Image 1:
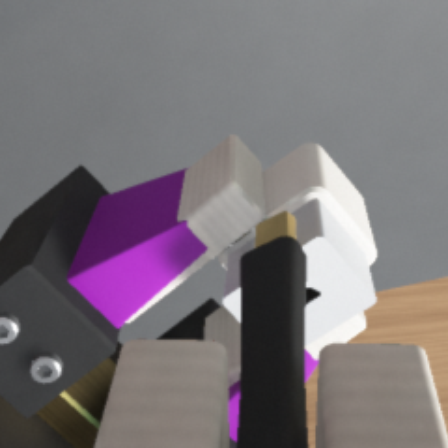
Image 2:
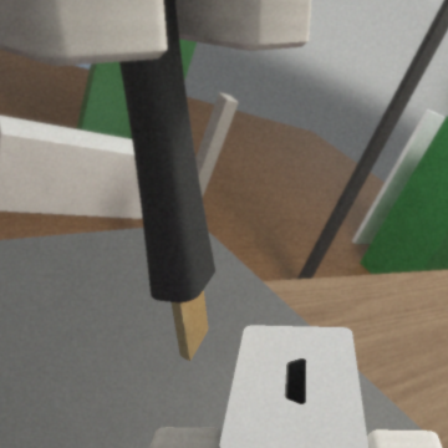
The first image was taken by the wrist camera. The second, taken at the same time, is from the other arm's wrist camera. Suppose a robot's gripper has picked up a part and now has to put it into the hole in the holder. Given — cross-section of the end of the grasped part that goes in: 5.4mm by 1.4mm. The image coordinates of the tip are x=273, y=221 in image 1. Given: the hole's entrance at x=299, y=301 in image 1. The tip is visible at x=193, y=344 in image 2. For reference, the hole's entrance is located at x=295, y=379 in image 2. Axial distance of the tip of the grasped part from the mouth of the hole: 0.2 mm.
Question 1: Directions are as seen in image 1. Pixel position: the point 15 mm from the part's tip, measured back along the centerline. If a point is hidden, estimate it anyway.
x=273, y=303
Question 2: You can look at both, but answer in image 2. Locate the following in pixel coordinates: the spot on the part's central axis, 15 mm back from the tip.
x=175, y=218
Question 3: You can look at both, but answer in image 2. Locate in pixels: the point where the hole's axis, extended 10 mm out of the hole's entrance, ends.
x=295, y=295
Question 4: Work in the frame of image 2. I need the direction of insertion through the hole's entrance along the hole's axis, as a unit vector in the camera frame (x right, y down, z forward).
[0.01, 0.90, 0.44]
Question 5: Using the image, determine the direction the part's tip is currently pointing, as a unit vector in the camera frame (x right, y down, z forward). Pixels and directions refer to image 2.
[0.02, 0.90, 0.44]
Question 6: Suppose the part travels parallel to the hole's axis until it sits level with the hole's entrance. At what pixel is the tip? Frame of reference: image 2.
x=194, y=345
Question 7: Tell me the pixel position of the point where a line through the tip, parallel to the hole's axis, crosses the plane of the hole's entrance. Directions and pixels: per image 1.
x=273, y=220
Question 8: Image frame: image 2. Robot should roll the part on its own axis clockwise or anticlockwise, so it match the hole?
anticlockwise
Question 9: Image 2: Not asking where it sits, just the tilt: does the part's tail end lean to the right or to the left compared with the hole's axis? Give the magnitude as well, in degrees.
1° left
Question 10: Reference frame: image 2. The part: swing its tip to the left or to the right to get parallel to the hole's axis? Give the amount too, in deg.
1° left
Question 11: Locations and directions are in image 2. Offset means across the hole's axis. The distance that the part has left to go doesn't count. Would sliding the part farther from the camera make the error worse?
Yes
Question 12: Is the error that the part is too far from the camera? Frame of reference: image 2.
Yes
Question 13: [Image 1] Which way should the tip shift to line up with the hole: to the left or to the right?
right
